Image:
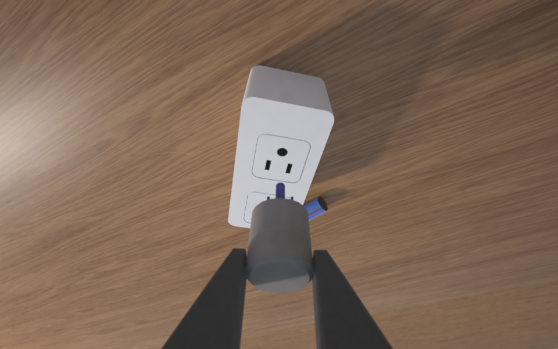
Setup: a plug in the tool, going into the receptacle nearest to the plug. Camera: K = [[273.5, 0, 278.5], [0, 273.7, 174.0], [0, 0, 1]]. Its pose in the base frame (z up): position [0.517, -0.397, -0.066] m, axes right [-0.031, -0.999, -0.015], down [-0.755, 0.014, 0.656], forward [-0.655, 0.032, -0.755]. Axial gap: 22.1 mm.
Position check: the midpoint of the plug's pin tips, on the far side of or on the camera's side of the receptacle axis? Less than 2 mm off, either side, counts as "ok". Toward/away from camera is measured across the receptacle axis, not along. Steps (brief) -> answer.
Tip at (280, 193), receptacle at (280, 160)
Gap along the axis ≈ 22.1 mm
Pushed straight in, it lands at (280, 166)
Its miss has a component of 6.6 px away from the camera
Scale that way ≈ 1.33 px/mm
Offset = 6.6 / 1.33 = 5.0 mm
=> far side
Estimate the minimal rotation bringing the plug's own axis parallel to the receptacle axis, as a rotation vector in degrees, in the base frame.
[0, 0, 0]
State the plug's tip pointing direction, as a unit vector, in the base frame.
[0.00, 0.00, -1.00]
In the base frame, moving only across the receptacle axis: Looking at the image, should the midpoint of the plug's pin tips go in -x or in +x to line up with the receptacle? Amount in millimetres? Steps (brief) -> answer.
Move right ≈ -0.4 mm, along [-0.04, -1.00, 0.00]
Move away from the camera ≈ -5.0 mm, along [-1.00, 0.04, 0.00]
x: -0.4 × -0.04 + -5.0 × -1.0 = 5.0 mm
=> 5.0 mm +x
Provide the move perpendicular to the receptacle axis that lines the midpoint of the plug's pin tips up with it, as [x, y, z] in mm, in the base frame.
[5.0, 0.2, 0.0]
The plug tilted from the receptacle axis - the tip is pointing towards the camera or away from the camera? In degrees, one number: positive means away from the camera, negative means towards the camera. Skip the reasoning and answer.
0
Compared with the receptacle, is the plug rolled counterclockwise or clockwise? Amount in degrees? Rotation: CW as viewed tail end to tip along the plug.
11° counterclockwise
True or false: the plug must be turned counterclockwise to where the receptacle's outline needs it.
False
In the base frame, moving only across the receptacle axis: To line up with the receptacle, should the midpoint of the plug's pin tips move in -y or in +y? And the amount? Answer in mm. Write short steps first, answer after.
Move right ≈ -0.4 mm, along [-0.04, -1.00, 0.00]
Move away from the camera ≈ -5.0 mm, along [-1.00, 0.04, 0.00]
y: -0.4 × -1.0 + -5.0 × 0.04 = 0.2 mm
=> 0.2 mm +y
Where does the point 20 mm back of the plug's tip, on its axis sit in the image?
(280, 222)
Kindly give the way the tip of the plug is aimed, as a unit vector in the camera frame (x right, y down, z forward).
[0.01, -0.65, 0.76]
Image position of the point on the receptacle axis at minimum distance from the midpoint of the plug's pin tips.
(279, 186)
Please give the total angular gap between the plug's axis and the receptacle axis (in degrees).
0
